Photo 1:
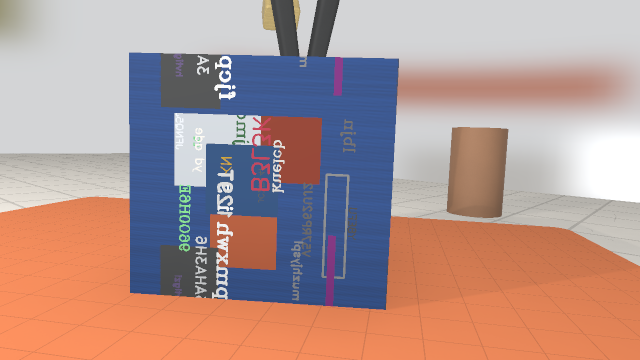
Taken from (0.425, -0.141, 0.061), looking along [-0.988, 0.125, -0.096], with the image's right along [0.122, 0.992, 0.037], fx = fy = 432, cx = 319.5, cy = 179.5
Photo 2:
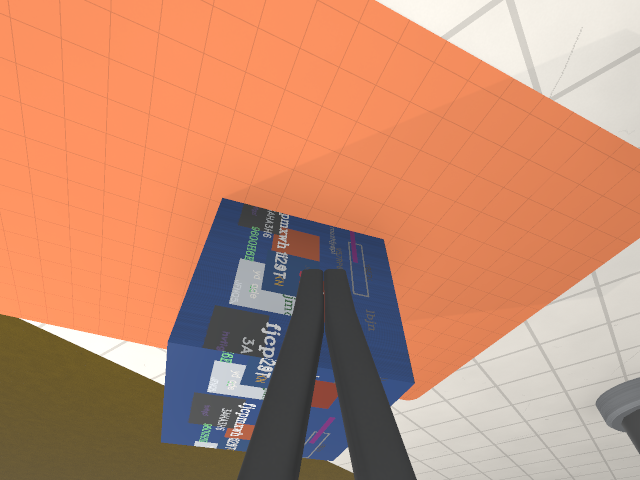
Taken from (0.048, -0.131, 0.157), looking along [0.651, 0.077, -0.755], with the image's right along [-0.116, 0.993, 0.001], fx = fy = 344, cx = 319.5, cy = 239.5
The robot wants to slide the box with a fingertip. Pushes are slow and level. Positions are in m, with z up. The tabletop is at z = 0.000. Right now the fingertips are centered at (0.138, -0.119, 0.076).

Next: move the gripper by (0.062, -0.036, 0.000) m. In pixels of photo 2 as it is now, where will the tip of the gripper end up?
(229, 367)

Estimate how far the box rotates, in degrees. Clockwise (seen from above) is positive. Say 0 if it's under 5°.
-27

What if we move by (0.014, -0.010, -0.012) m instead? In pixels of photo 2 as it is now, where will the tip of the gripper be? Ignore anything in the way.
(294, 281)

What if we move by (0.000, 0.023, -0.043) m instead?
(374, 215)

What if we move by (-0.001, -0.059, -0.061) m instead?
(197, 174)

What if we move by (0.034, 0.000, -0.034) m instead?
(314, 277)

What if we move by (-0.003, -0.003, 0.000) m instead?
(316, 276)

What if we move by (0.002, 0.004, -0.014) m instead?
(333, 259)

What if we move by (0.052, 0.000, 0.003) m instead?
(309, 367)
